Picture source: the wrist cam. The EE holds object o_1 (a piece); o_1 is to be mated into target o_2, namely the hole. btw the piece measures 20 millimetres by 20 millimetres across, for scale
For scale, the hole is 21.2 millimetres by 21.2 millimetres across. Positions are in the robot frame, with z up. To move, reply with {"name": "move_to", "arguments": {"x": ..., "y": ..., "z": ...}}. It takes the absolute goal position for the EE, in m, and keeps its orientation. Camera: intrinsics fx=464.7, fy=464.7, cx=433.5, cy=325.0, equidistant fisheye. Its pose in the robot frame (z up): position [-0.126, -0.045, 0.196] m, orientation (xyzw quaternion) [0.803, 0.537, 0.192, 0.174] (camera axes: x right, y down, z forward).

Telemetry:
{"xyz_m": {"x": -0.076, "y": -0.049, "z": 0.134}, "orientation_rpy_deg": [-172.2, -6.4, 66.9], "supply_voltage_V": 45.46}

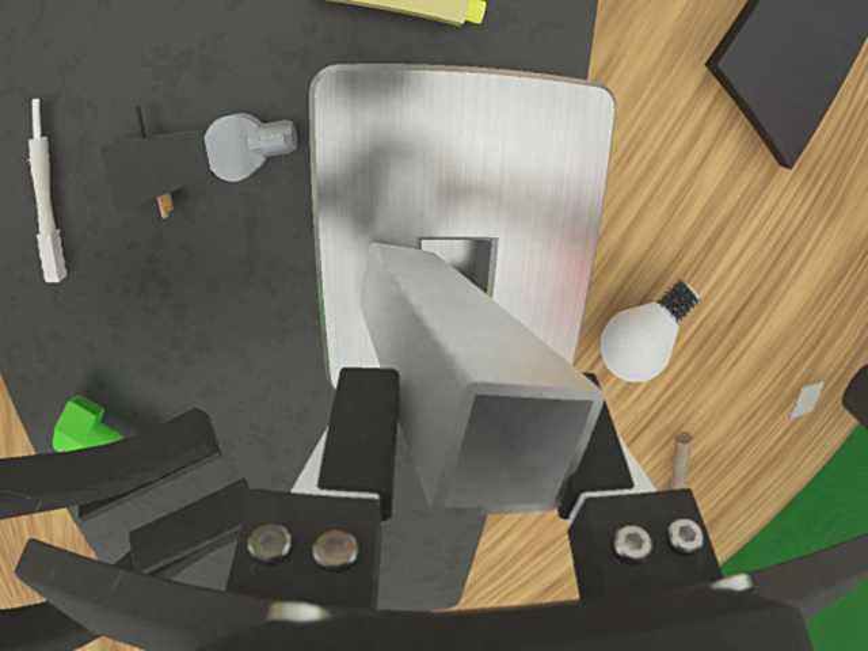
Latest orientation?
[-172.2, -6.4, 66.9]

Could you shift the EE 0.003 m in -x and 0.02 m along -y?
{"name": "move_to", "arguments": {"x": -0.079, "y": -0.069, "z": 0.134}}
